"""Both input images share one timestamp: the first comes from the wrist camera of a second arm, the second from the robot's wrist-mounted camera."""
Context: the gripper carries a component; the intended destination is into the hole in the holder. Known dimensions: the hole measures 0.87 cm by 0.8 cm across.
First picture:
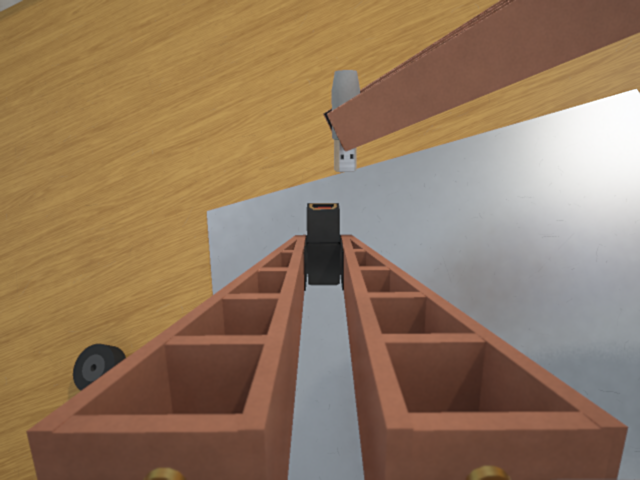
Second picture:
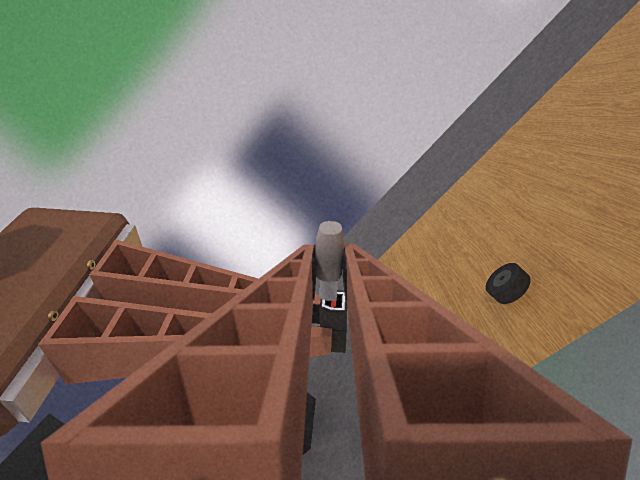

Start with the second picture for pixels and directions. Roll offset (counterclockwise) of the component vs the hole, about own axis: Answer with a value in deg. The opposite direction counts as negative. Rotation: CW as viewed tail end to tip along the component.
+5

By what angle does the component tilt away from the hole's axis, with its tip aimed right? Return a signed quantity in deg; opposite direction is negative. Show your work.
Tip at (327,293)
30 mm back along its center line: (330,239)
If it were straight, that would be at (326,239)
The difference has a component of 3.8 px right
At about 2.65 px/mm, that's 3.8 / 2.65 = 1.4 mm
Its tail end leans asin(1.4 / 30) = 3° that way, so its tip points left
Answer: -3

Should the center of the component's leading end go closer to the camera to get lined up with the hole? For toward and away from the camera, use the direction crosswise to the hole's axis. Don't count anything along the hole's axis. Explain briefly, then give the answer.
The second picture: tip at (327,293), hole at (333,300)
The first picture: tip at (345,171), hole at (323,206)
Let g be the gap along the axis, d the offset away from the second picture's camera, and s the offset to the right in the second picture
s ≈ -2.6 mm
In the second picture it looks 2.9 mm out along the axis: 0.67 g + 0.75 d + 0.01 s = 2.9
In the first picture it looks 13.3 mm out along the axis: 0.97 g - 0.02 d + 0.22 s = 13.3
Solving: g = 14.1 mm, d = -8.7 mm
Answer: No

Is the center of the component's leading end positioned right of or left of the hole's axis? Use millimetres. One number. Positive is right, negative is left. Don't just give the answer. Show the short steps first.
Tip at (327,293), hole at (333,300)
Gap along the axis ≈ 14.1 mm
Pushed straight in, it lands at (328,315)
Its miss has a component of 5.8 px left
Scale that way ≈ 2.21 px/mm
Offset = 5.8 / 2.21 = 2.6 mm
Answer: -2.6

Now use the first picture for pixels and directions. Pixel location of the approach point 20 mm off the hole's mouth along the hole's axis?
(322,155)

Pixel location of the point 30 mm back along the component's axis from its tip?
(345,88)

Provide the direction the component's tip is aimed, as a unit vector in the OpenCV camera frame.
[0.01, 0.97, 0.26]

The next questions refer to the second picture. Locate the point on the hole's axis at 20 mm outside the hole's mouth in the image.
(333,269)

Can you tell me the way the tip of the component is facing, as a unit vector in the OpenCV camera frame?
[-0.02, 0.77, 0.64]

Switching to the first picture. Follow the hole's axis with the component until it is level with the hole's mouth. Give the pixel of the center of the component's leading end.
(345,207)

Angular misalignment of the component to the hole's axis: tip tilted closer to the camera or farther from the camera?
Closer

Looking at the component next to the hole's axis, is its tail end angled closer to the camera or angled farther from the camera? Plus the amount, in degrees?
Farther, 3°
